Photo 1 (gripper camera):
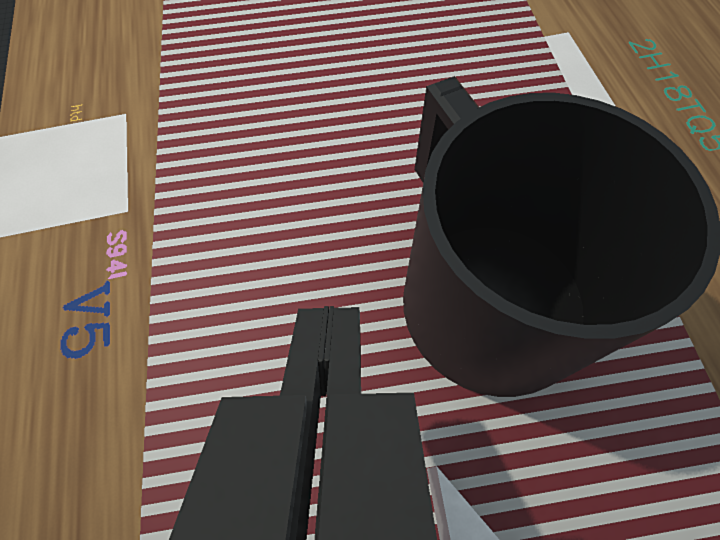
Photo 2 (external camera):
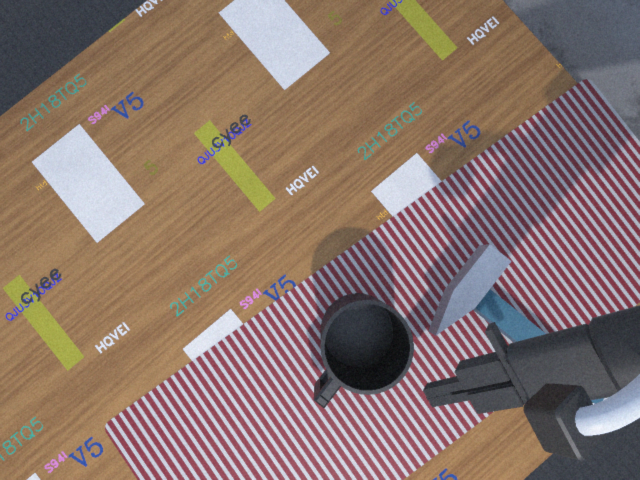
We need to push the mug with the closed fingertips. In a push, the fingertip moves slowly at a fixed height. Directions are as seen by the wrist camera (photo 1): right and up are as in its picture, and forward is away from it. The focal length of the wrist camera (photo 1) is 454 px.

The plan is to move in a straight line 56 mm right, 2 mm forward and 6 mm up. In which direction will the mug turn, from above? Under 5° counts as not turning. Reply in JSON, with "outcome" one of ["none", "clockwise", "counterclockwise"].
{"outcome": "counterclockwise"}
